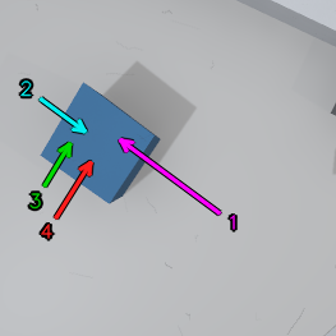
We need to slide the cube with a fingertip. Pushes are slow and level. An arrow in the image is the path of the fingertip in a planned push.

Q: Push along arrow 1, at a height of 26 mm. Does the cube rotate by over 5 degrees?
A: Yes.

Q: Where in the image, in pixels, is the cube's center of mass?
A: (105, 146)

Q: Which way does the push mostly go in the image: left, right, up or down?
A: left
